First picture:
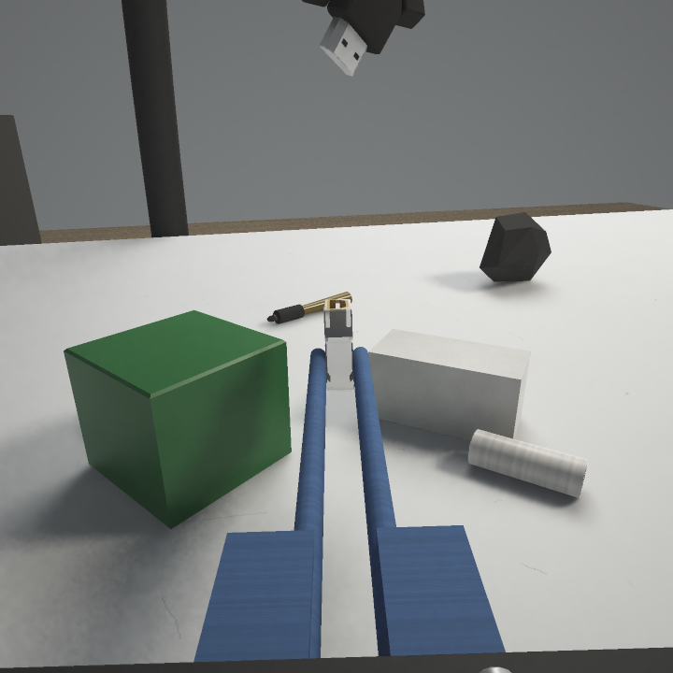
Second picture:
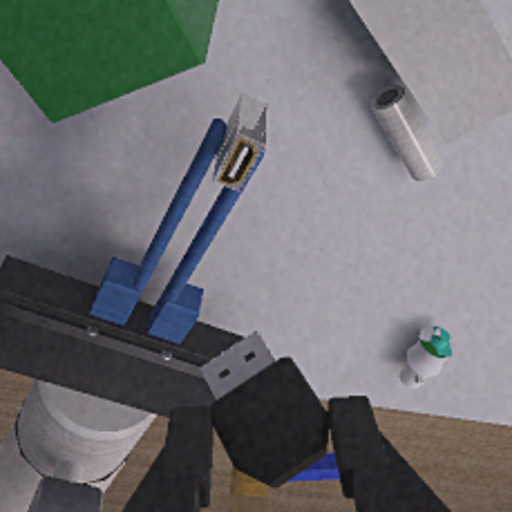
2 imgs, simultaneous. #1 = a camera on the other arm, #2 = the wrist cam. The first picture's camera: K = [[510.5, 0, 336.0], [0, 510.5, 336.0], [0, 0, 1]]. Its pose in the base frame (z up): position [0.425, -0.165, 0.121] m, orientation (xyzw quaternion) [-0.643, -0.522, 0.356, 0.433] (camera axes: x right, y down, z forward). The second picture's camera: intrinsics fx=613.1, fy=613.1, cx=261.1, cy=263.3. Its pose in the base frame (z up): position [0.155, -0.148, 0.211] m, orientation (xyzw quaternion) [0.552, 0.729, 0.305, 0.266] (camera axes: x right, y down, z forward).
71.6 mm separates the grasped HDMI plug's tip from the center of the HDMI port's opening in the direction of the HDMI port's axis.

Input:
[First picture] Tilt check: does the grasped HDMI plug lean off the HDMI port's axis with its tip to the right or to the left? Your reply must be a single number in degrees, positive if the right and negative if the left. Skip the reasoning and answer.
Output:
-32
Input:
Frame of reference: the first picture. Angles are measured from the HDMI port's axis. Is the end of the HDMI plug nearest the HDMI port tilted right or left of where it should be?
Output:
left
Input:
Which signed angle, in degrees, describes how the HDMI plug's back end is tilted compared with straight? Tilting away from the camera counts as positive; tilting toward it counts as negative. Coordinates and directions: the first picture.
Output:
+4°
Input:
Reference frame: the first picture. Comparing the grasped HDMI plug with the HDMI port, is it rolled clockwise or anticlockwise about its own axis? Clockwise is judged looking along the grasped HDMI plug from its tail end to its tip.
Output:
Clockwise
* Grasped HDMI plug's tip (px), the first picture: (338, 62)
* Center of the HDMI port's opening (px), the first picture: (337, 304)
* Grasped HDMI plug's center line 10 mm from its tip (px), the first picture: (355, 29)
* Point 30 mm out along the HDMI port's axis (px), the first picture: (334, 209)
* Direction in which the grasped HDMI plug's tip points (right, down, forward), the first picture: [-0.49, 0.85, 0.17]
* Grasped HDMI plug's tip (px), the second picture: (231, 352)
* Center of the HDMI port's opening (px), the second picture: (238, 164)
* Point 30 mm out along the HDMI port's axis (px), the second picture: (233, 224)
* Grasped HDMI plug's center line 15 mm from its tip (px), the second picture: (265, 411)
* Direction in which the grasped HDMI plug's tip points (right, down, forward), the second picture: [-0.48, -0.70, 0.54]
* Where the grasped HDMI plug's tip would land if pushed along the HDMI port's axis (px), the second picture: (244, 169)
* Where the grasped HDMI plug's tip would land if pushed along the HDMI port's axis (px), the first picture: (345, 304)
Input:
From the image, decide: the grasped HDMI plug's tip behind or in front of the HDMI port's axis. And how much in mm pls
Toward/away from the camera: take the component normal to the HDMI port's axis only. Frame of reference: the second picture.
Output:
Behind, 1.8 mm
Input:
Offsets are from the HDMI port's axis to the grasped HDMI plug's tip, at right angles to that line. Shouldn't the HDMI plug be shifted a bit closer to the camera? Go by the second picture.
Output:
Yes
